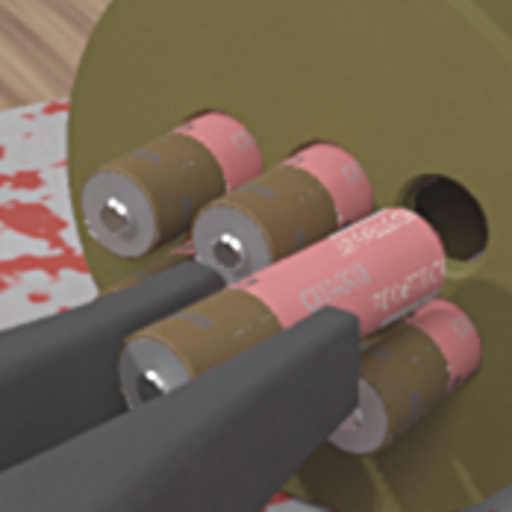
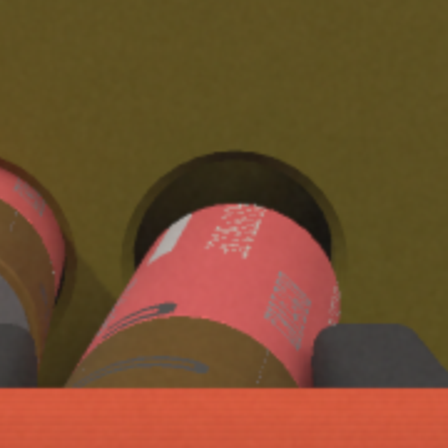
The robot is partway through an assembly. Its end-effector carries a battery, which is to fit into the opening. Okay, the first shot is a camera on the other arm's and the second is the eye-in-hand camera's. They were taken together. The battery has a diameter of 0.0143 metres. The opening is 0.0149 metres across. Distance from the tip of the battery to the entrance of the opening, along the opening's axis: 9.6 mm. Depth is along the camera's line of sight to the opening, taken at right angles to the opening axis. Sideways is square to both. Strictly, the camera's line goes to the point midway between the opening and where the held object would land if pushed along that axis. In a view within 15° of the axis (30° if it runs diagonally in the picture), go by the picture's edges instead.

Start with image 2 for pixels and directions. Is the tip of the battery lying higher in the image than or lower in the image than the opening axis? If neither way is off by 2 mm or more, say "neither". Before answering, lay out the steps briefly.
Tip at (237,304), opening at (234,263)
Gap along the axis ≈ 9.6 mm
Pushed straight in, it lands at (233,275)
Its miss has a component of 11.8 px down in the image
Scale that way ≈ 13.36 px/mm
Offset = 11.8 / 13.36 = 0.9 mm
Answer: neither
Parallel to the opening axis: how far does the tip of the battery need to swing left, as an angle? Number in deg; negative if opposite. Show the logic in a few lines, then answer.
Tip at (237,304)
20 mm back along its center line: (207,379)
If it were straight, that would be at (246,379)
The difference has a component of 38.1 px left
At about 16.51 px/mm, that's 38.1 / 16.51 = 2.3 mm
Its rear end leans asin(2.3 / 20) = 7° that way, so its tip points right
Answer: 7
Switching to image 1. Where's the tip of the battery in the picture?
(406,255)
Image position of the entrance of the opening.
(441,226)
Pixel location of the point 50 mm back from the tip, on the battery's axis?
(157,387)
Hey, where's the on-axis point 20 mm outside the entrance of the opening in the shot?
(368,276)
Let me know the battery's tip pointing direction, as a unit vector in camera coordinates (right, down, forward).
[0.54, -0.37, 0.75]
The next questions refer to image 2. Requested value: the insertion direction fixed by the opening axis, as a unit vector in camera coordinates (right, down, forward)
[0.00, -0.28, 0.96]
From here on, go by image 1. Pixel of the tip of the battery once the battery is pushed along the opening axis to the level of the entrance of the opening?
(440,231)
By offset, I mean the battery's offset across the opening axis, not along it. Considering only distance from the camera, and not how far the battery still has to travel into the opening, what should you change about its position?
Move it closer to the camera
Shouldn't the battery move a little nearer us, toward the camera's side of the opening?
Yes
